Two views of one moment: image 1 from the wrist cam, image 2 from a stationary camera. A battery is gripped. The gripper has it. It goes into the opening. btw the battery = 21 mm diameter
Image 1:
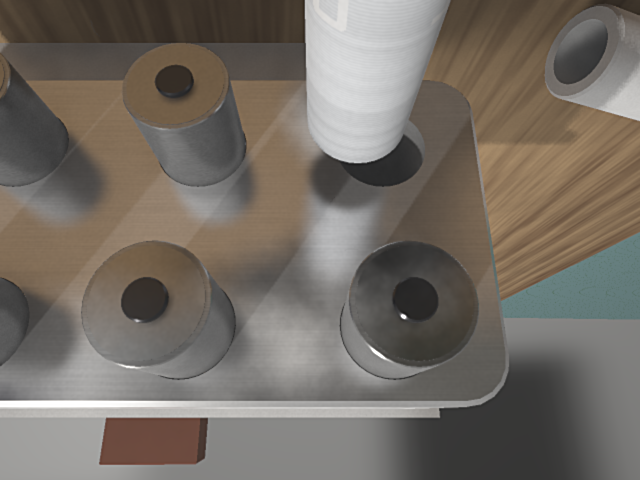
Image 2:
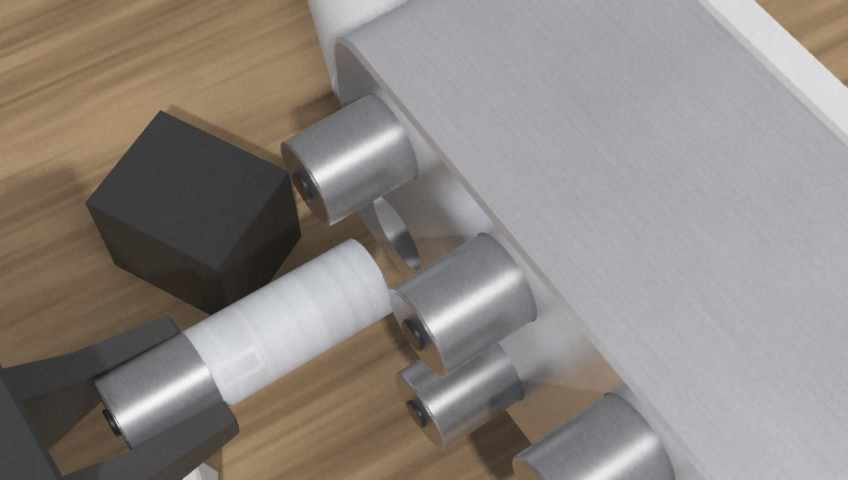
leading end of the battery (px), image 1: [356, 120]
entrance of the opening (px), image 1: [380, 147]
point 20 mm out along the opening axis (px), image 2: [329, 272]
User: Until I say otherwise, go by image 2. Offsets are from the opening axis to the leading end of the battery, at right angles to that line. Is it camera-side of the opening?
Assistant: Yes.
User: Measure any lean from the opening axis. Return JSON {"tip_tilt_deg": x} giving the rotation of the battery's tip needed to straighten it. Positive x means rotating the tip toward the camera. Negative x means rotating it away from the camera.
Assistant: {"tip_tilt_deg": 2}
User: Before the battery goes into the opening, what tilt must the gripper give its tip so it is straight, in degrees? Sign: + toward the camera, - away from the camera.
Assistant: +2°
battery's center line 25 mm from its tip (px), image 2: [283, 325]
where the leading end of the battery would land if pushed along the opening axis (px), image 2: [412, 250]
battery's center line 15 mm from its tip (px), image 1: [363, 73]
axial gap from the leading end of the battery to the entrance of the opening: 12.2 mm
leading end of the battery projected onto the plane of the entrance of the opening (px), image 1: [351, 150]
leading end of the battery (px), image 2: [371, 275]
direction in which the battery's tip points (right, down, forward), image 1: [0.00, 0.31, 0.95]
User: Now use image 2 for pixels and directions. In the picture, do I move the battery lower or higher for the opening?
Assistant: Move it higher in the picture.
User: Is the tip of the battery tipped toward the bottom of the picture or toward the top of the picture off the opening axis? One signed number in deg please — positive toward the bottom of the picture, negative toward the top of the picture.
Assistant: 1
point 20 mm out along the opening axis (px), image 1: [394, 92]
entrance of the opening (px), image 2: [396, 232]
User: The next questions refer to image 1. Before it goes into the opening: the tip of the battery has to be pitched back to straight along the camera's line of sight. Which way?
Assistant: Toward the lens
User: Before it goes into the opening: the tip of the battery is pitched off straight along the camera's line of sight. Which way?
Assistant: Away from the lens
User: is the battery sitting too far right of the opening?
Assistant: no
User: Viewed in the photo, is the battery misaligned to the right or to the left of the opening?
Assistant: Left
